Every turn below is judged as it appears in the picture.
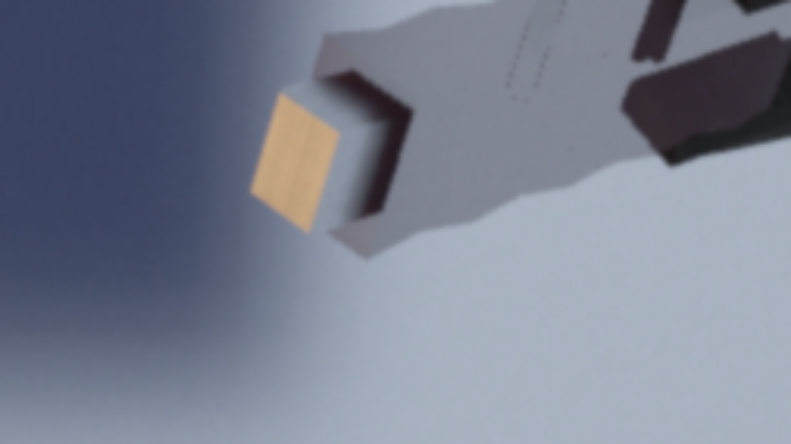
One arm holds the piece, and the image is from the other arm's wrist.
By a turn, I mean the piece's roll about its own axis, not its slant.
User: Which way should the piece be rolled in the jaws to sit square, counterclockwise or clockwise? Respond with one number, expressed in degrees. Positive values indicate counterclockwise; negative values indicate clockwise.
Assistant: -11.6
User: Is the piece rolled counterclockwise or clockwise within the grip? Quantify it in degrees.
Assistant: Counterclockwise, 11.6°
